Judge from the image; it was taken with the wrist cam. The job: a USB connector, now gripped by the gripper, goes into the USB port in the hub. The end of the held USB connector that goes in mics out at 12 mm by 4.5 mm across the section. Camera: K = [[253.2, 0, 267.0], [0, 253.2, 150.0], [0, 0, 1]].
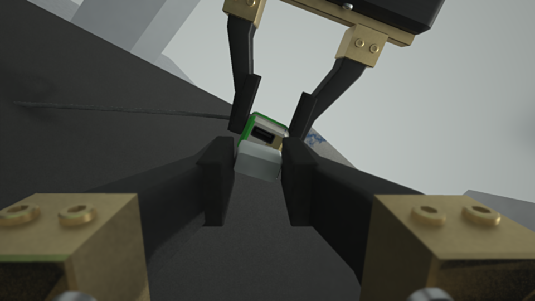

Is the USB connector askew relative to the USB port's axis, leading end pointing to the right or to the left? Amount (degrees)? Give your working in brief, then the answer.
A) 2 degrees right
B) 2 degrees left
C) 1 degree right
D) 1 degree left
Leading end at (259, 147)
30 mm back along its center line: (257, 165)
If it were straight, that would be at (253, 171)
The difference has a component of 2.1 px to the right
At about 2.59 px/mm, that's 2.1 / 2.59 = 0.8 mm
Its rear end leans asin(0.8 / 30) = 2° that way, so its leading end points to the left
Answer: B

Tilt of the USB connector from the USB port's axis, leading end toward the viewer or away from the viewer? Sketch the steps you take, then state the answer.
If it were straight, the USB connector would be seen about 18° from end-on
It's seen about 13° from end-on
Its rear end leans 18 - 13 = 5° toward the viewer, so its leading end points away from the viewer
Answer: away

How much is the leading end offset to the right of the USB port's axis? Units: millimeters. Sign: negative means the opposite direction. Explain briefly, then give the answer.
Leading end at (259, 147), USB port at (262, 135)
Gap along the axis ≈ 21.4 mm
Pushed straight in, it lands at (262, 136)
Its miss has a component of 0.2 px to the left
Scale that way ≈ 1.72 px/mm
Offset = 0.2 / 1.72 = 0.1 mm
Answer: -0.1

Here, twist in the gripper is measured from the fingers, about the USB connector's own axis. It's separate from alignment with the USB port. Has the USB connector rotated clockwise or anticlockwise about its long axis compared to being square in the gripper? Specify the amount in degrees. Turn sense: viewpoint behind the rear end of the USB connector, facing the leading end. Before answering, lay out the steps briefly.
Across its leading end, its midline runs from (248, 144) to (271, 151)
Square in the fingers, that would run from (247, 147) to (271, 148)
So it's rolled about 16° clockwise
Answer: clockwise, 16 degrees

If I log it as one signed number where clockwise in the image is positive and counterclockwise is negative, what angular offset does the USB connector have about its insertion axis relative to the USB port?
-8°

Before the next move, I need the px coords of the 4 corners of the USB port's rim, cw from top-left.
(254, 126), (274, 135), (270, 143), (251, 134)

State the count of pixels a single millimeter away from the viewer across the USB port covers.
1.7

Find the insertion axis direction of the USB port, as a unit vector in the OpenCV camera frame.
[0.04, -0.31, 0.95]

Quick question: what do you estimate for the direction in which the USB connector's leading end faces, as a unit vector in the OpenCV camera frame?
[0.00, -0.23, 0.97]
